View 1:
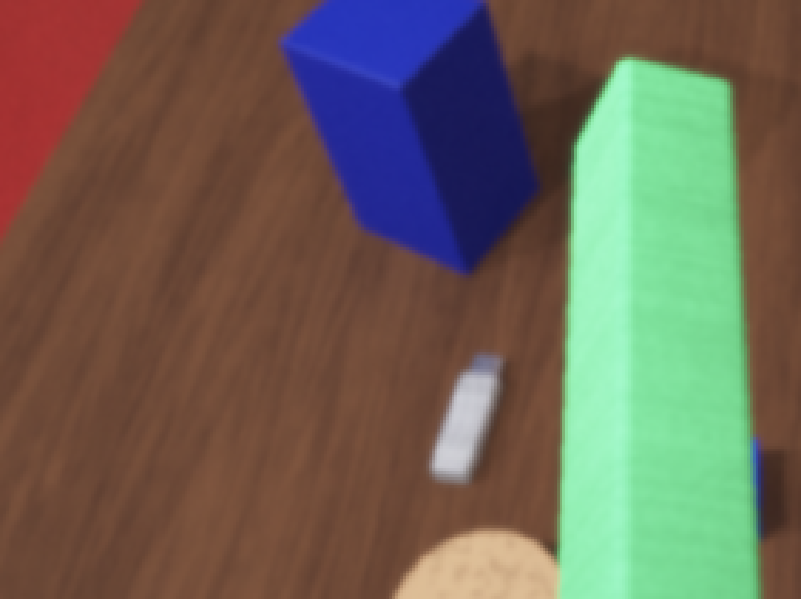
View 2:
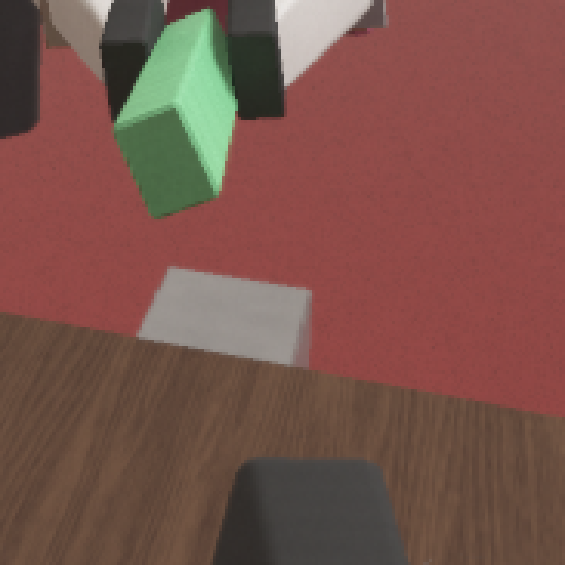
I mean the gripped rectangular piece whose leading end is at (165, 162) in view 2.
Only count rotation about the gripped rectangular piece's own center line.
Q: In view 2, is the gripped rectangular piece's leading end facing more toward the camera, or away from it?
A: toward

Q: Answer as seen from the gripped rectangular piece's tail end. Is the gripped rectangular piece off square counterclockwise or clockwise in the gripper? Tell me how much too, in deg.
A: 18 degrees clockwise
